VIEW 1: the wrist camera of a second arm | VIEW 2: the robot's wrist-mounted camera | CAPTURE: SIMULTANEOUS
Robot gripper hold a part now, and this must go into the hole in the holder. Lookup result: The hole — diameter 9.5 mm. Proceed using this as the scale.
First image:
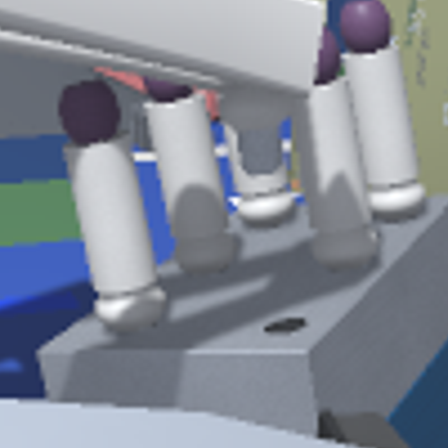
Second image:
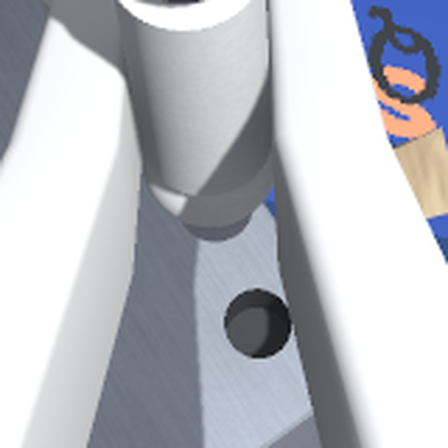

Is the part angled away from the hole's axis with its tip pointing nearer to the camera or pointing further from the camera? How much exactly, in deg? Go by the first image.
5 deg nearer
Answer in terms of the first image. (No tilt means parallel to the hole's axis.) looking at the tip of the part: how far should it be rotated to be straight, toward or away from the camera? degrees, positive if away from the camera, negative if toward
+5°
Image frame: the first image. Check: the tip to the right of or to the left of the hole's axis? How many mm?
0.9 mm right
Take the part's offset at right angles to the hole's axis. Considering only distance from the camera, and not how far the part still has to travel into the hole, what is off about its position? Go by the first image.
It is too far from the camera
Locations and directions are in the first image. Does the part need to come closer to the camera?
Yes.
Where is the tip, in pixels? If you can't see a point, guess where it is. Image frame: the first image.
[262, 173]
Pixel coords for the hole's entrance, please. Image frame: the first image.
[286, 326]
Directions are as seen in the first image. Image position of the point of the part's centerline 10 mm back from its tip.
[257, 126]
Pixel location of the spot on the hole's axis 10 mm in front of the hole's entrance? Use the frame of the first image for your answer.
[278, 282]
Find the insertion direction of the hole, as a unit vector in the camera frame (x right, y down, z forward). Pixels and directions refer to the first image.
[0.23, 0.95, 0.21]
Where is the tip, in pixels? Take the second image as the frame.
[216, 214]
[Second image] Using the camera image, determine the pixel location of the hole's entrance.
[257, 323]
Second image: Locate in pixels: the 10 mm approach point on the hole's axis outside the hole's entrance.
[258, 302]
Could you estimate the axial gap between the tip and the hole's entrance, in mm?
32.3
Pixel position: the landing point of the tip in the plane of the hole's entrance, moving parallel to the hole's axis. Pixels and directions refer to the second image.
[220, 293]
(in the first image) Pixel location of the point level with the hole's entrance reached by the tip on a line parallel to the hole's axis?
[288, 315]
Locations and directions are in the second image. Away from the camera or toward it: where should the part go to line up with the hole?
Toward it
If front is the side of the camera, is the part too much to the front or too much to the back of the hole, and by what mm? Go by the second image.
Too much to the back, 4.0 mm.
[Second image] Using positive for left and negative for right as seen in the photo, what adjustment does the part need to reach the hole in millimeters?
-5.2 mm
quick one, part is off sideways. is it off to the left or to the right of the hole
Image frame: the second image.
to the left
